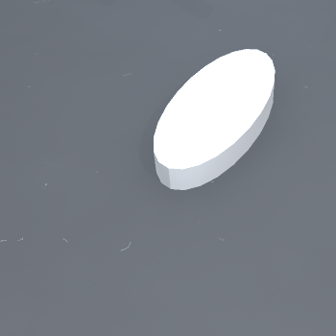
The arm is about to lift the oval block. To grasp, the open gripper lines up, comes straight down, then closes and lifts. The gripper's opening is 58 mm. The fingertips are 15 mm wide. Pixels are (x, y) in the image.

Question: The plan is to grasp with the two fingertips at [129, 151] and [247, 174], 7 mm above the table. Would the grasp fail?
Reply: No
